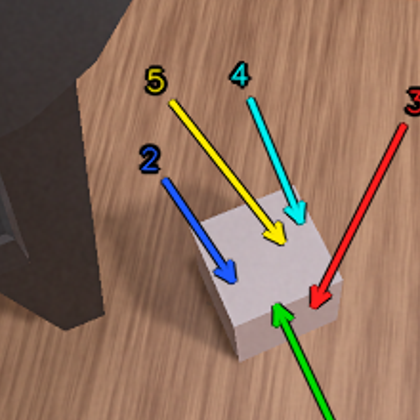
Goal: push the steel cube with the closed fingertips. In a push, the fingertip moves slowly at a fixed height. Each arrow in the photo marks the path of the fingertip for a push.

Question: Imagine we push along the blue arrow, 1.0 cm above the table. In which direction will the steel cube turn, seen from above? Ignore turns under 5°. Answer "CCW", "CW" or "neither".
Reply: CCW
